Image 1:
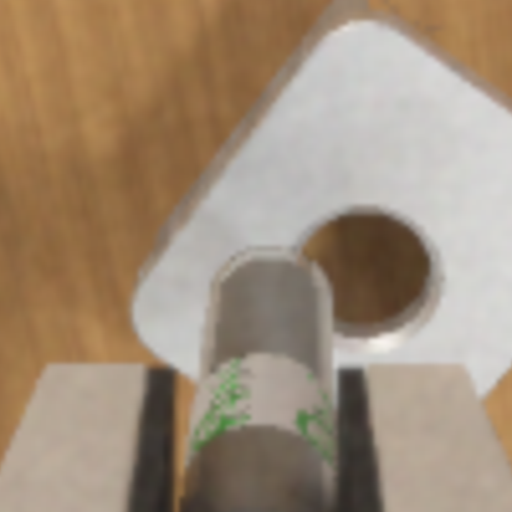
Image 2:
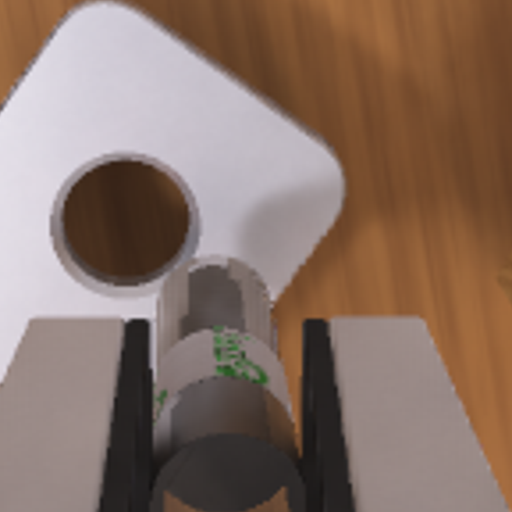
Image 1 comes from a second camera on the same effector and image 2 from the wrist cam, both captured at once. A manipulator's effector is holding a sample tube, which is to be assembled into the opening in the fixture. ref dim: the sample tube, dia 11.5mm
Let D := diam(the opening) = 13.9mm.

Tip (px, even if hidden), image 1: (269, 299)
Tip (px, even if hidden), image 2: (213, 308)

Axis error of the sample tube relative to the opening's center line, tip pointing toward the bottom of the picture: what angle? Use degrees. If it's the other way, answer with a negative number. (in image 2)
0
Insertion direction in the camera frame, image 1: [0.03, -0.37, 0.93]
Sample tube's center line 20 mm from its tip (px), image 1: (264, 393)

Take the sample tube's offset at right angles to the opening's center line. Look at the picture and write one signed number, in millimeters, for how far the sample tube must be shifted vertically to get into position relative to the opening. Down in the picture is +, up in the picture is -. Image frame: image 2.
-4 mm
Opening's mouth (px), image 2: (125, 226)
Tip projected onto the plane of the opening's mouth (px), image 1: (273, 237)
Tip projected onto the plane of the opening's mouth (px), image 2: (210, 266)
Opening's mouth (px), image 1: (363, 280)

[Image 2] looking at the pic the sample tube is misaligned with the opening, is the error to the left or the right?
to the right
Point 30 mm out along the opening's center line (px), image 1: (372, 413)
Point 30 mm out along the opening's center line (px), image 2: (116, 307)

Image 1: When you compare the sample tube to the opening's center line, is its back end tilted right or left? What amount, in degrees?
0°
